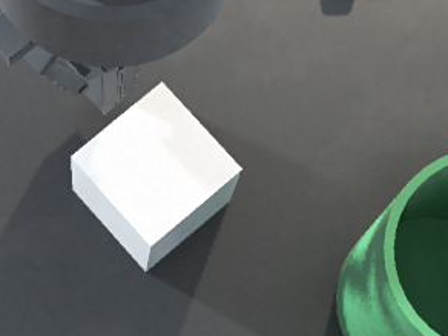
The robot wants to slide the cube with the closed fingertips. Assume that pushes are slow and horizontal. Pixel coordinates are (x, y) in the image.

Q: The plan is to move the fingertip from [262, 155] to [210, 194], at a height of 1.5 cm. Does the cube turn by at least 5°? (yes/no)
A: yes
